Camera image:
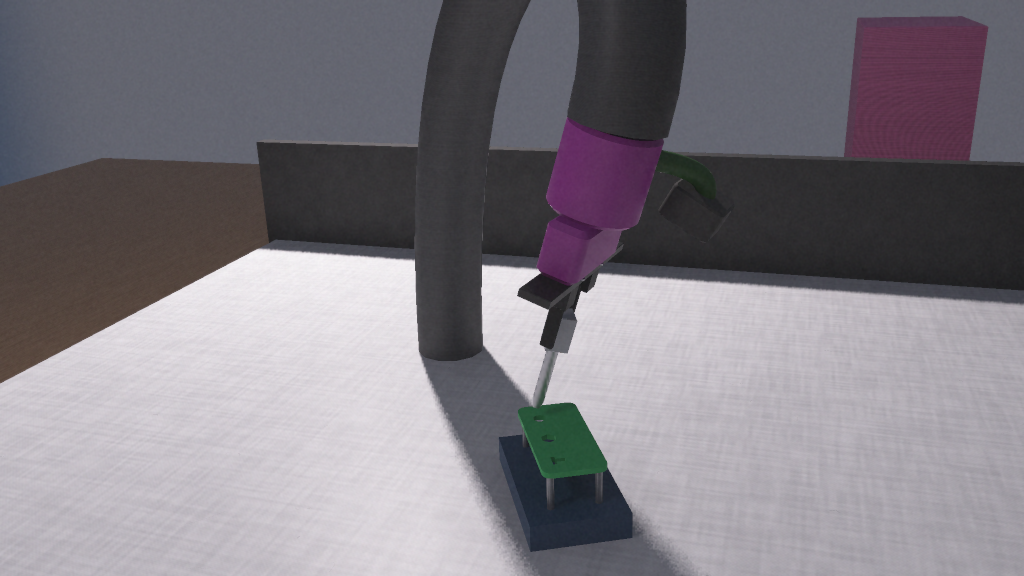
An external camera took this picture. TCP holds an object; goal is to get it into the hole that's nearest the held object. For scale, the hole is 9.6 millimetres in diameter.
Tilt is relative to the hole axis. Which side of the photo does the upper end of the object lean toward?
The right.

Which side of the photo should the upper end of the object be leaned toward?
The left.

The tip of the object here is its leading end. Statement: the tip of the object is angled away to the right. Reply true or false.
false

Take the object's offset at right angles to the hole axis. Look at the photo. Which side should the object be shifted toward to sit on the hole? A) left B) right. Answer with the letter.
B

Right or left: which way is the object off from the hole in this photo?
It's off to the left.

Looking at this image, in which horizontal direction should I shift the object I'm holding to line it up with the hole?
To the right.

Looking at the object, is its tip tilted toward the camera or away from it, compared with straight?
away

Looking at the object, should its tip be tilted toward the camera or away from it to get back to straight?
toward
